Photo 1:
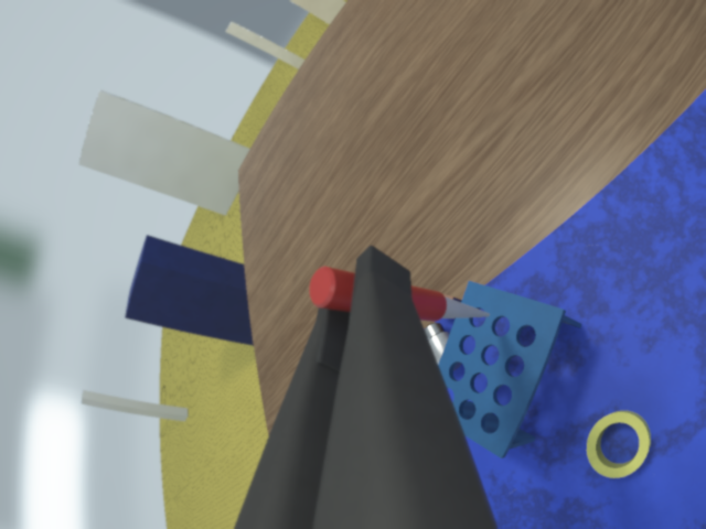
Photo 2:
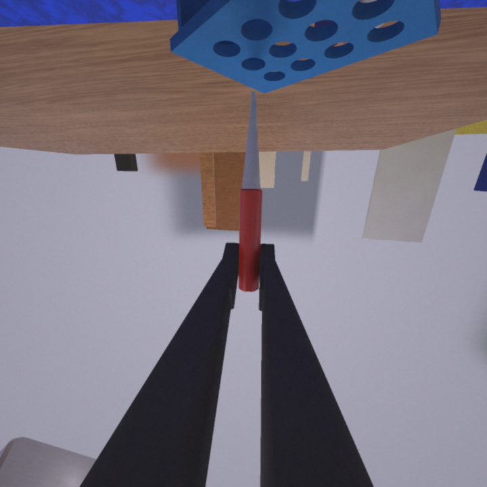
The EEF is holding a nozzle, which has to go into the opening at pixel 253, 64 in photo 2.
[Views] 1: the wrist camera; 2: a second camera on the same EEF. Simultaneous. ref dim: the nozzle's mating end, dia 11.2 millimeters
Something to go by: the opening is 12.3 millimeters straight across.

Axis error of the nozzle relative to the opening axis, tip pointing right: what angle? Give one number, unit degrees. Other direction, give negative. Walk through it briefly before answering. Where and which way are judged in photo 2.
Tip at (253, 92)
50 mm back along its center line: (251, 186)
If it were straight, that would be at (251, 186)
The difference has a component of 0.5 px left
At about 1.63 px/mm, that's 0.5 / 1.63 = 0.3 mm
Its rear end leans asin(0.3 / 50) = 0° that way
Answer: 0
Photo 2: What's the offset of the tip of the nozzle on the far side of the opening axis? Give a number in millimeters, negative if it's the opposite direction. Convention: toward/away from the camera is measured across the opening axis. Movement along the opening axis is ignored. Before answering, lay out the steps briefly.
Photo 2: tip at (253, 92), opening at (253, 64)
Photo 1: tip at (487, 314), opening at (500, 326)
Let g be the gap along the axis, d the offset away from photo 2's camera, and s the offset to the right in photo 2
s ≈ 0.5 mm
In photo 2 it looks 11.4 mm out along the axis: 0.92 g + 0.39 d = 11.4
In photo 1 it looks -4.1 mm across the axis (down is positive): -0.73 d + 0.69 s = -4.1
Solving: g = 9.8 mm, d = 6.1 mm
Answer: 6.1
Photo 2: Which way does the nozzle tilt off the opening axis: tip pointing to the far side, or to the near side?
far side
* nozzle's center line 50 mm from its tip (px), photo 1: (437, 306)
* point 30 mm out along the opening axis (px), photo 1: (473, 318)
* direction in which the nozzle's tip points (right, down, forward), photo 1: [0.75, 0.18, 0.64]
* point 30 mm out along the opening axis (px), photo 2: (252, 131)
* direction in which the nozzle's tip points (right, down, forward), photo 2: [0.02, -0.98, -0.21]
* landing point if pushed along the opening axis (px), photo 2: (254, 70)
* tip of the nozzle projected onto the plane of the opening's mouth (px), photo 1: (496, 317)
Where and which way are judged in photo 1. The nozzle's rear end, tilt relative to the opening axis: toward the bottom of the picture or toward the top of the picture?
down
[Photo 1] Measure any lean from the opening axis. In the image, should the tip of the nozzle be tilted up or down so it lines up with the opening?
down
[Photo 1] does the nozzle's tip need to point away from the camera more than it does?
no
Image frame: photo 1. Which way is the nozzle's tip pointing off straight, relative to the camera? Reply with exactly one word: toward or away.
away
